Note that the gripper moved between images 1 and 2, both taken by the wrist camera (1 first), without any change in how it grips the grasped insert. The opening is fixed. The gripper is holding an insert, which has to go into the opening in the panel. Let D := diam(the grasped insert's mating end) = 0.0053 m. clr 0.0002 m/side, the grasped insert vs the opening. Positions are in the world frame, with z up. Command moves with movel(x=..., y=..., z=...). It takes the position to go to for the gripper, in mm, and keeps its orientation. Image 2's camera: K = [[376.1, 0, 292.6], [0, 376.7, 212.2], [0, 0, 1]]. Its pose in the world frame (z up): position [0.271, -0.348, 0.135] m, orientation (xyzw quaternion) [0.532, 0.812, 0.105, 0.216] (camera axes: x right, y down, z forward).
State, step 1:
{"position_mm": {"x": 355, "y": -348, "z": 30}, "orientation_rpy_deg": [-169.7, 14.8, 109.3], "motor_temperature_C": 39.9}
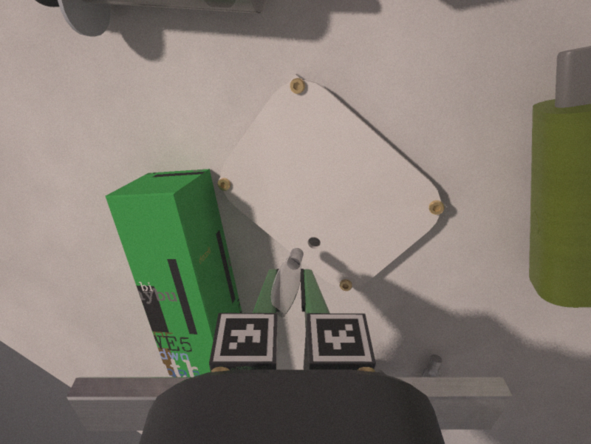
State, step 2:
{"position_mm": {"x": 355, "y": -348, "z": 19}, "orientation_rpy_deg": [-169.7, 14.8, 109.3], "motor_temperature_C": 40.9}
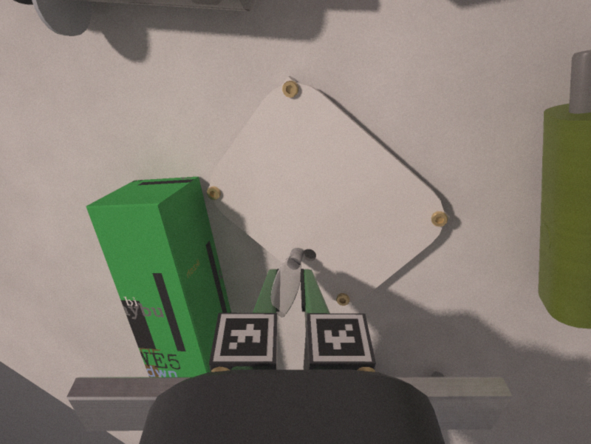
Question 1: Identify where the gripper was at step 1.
{"x": 355, "y": -348, "z": 30}
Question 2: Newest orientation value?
[-169.7, 14.8, 109.3]
